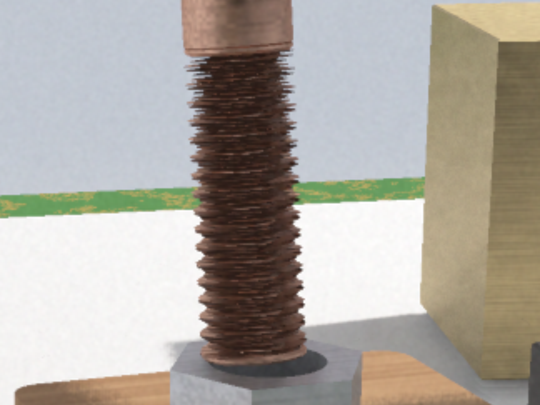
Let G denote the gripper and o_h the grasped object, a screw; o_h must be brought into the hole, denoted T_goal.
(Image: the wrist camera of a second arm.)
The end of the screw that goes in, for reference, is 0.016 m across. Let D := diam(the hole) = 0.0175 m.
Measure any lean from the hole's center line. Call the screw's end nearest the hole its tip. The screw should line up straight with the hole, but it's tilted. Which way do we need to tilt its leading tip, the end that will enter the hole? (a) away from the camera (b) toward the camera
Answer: a
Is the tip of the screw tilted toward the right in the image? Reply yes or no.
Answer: yes
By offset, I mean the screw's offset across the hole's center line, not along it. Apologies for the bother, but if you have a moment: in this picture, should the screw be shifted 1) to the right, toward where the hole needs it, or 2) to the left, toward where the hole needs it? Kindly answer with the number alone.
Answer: 1
